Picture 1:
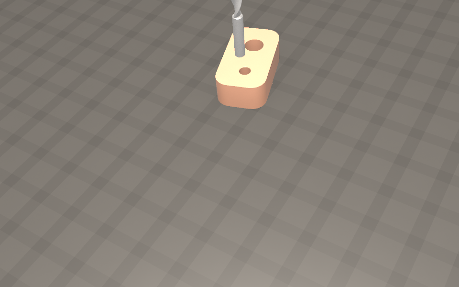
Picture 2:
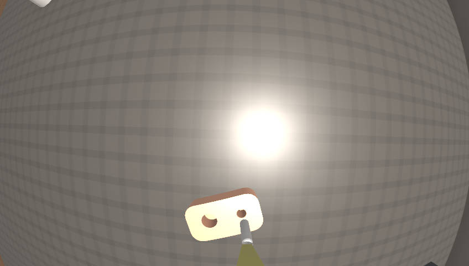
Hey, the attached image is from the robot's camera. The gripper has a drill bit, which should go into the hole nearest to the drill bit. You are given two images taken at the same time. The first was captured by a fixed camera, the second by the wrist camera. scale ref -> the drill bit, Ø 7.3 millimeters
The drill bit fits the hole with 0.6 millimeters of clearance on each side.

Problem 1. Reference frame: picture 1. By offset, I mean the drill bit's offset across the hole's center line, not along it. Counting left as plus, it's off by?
3 mm
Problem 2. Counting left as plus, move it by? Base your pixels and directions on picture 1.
-3 mm
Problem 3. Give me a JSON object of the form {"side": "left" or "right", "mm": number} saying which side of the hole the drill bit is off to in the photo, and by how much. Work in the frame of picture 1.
{"side": "left", "mm": 3}
